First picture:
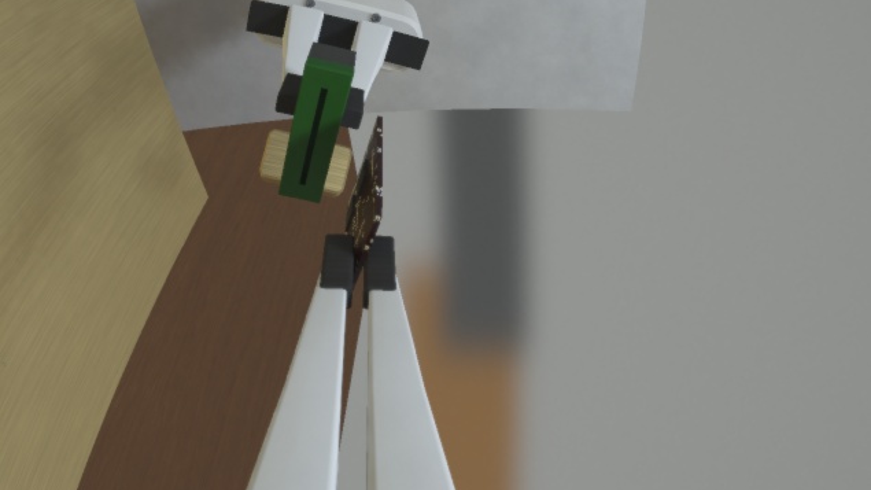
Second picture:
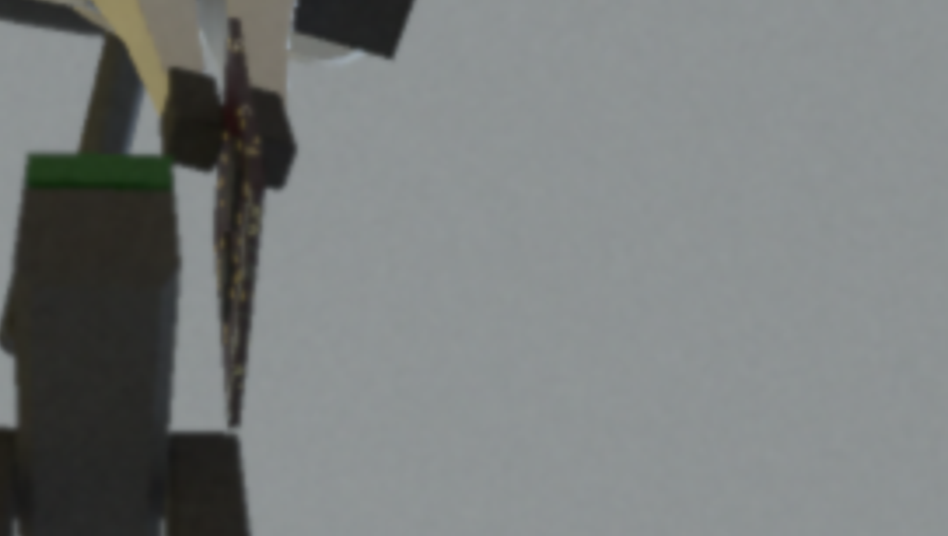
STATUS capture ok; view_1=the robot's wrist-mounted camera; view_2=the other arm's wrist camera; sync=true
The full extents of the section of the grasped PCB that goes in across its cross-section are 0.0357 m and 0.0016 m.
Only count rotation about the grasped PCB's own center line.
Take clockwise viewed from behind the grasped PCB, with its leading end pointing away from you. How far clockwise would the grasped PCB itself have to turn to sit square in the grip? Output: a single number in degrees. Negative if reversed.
-13

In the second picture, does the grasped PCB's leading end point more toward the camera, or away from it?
Toward

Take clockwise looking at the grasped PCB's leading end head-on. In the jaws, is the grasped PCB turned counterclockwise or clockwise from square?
Counterclockwise
